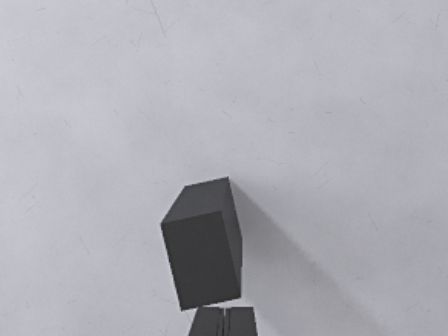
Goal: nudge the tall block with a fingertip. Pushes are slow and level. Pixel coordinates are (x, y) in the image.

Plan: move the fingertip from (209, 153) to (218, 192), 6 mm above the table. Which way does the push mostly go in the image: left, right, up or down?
down

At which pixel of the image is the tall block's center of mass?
(208, 233)

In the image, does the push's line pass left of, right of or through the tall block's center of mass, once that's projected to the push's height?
Right of it

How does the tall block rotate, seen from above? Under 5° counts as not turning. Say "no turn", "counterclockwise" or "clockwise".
clockwise
